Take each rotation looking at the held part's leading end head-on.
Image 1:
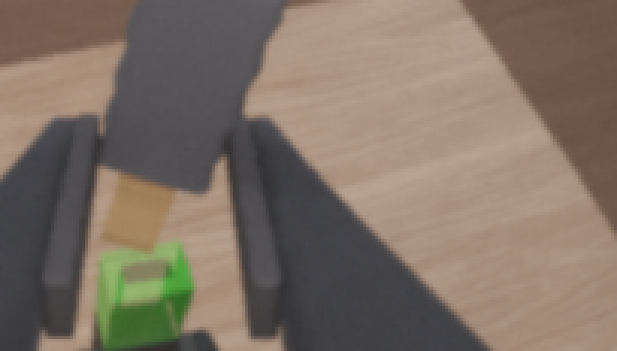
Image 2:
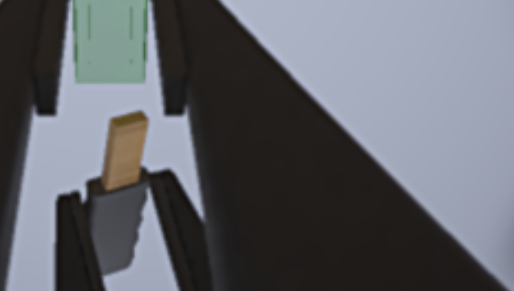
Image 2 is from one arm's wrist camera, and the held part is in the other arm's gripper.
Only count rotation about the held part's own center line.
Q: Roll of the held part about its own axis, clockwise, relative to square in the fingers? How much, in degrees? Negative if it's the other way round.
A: -12
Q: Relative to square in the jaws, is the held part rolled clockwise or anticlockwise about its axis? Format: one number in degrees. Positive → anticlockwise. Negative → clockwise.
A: 12
